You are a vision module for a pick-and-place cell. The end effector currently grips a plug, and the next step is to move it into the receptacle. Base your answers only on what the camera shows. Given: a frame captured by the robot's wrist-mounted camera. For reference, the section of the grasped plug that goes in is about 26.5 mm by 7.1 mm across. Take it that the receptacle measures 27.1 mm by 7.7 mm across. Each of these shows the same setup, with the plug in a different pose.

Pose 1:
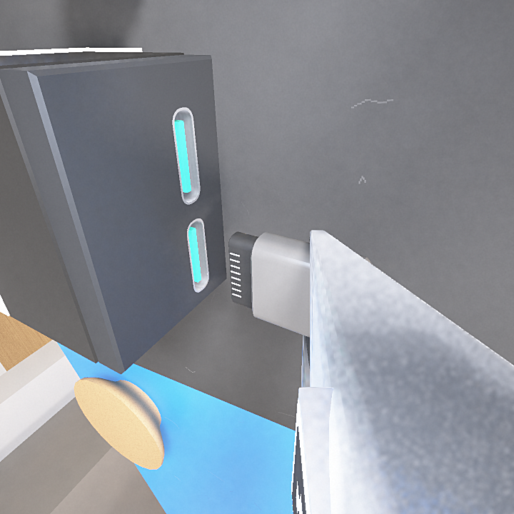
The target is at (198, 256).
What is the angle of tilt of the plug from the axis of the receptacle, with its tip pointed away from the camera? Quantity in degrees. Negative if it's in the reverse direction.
0
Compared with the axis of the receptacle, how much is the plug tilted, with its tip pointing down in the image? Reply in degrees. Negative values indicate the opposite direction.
0
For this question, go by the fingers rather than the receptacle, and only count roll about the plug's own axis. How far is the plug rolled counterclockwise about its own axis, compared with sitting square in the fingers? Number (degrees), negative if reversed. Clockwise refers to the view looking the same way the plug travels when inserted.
0
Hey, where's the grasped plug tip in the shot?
(235, 268)
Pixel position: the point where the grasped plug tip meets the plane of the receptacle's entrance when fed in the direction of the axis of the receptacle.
(198, 256)
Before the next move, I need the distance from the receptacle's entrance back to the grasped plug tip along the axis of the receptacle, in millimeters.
15.3 mm

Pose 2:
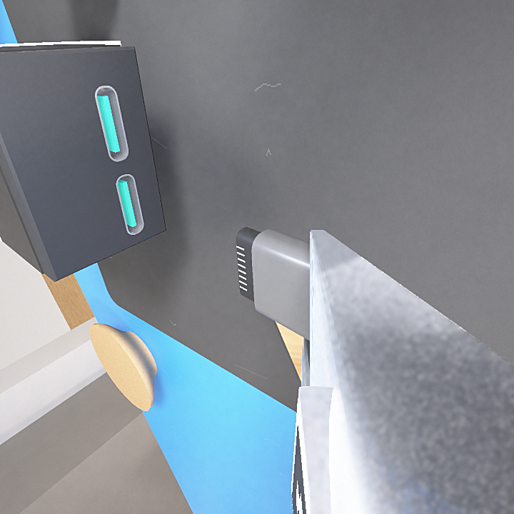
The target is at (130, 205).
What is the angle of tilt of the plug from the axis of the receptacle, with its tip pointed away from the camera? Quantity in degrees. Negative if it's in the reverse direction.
5
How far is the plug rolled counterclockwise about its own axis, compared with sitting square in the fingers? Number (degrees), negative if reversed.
0
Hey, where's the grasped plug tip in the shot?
(244, 262)
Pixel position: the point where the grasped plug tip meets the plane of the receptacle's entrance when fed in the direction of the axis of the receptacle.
(132, 210)
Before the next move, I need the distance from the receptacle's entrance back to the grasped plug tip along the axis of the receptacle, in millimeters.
68.2 mm

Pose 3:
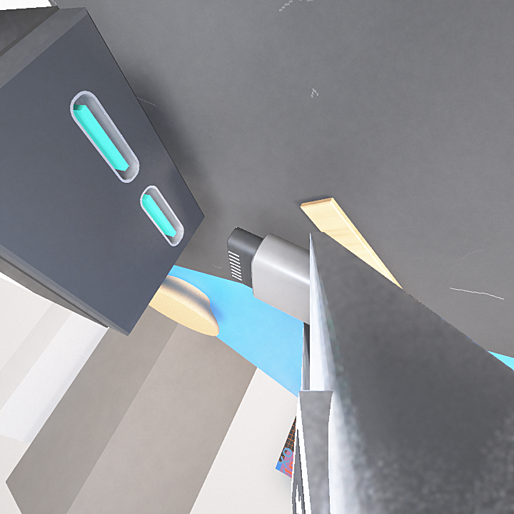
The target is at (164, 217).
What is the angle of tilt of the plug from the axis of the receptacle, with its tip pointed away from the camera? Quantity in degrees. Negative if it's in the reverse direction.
-11
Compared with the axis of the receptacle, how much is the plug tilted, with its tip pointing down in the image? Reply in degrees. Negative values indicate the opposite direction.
-9
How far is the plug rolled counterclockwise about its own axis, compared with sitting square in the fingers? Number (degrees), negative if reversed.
26
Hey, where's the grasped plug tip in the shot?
(234, 254)
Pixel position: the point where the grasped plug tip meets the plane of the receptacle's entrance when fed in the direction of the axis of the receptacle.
(157, 232)
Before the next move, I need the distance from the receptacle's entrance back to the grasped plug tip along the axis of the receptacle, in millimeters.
32.5 mm

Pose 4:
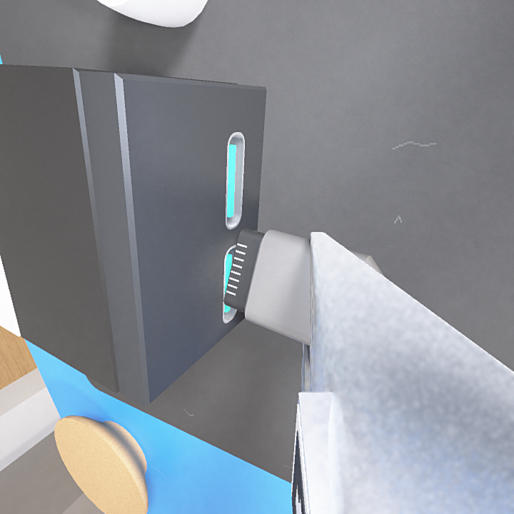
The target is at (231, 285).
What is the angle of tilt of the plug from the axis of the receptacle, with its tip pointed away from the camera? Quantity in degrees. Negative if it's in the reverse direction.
1
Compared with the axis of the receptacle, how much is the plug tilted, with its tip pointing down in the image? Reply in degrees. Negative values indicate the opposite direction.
-1
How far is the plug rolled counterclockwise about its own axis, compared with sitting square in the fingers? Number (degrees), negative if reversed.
-27
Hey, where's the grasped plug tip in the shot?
(236, 267)
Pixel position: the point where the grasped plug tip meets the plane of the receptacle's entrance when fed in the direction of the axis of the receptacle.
(235, 266)
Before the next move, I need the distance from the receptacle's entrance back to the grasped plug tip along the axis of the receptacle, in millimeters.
0.3 mm

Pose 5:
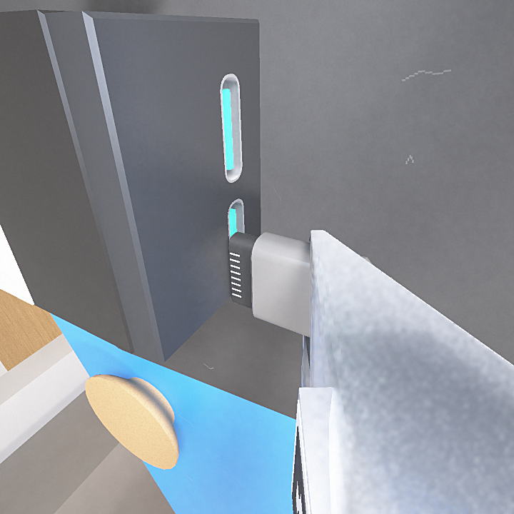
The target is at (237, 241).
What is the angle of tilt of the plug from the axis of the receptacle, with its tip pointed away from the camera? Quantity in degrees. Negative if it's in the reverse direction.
0
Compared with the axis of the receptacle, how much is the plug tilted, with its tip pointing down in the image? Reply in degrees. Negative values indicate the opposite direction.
0
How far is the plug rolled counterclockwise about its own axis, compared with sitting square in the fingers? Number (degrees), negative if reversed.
0
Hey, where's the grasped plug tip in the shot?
(235, 268)
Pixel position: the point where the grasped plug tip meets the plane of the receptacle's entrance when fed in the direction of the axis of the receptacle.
(233, 267)
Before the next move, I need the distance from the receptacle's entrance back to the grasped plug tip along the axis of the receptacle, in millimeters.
0.9 mm

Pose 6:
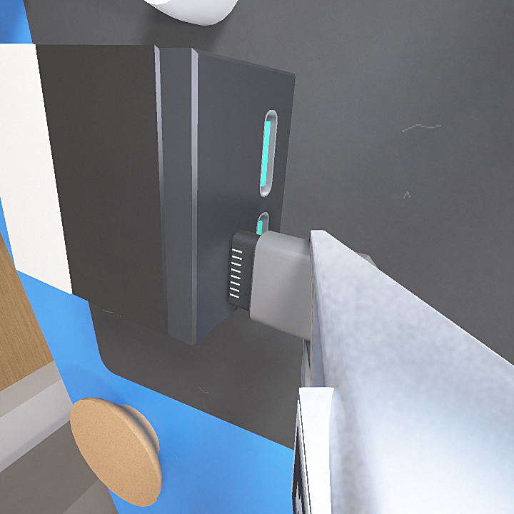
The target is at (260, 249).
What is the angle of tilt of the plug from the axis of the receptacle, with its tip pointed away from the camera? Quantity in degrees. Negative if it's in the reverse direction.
0
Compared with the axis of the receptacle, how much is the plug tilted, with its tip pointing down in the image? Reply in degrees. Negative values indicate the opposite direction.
0
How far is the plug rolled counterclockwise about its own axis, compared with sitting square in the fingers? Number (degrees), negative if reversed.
-11
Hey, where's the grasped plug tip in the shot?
(235, 268)
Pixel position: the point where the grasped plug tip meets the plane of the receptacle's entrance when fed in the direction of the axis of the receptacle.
(232, 267)
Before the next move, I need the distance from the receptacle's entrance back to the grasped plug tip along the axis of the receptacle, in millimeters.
1.4 mm

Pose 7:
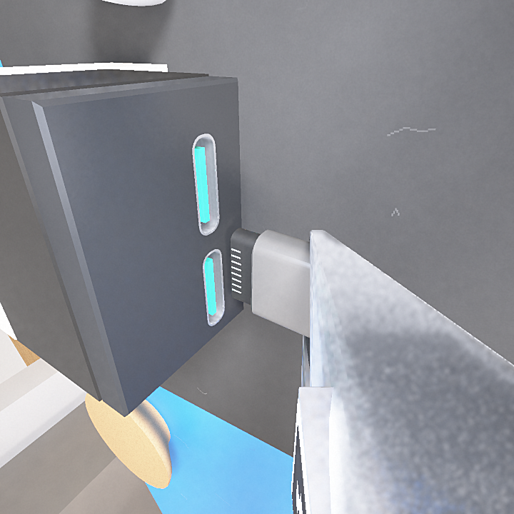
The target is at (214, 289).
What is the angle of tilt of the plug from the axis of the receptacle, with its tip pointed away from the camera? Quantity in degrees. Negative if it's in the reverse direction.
-3
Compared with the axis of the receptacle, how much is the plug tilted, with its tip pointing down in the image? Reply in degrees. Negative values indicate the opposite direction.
-1
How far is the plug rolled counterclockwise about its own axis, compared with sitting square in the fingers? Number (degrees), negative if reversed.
0
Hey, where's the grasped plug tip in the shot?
(236, 264)
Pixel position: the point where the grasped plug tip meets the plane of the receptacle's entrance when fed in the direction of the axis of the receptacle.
(230, 261)
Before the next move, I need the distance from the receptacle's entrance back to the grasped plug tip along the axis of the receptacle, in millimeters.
2.7 mm
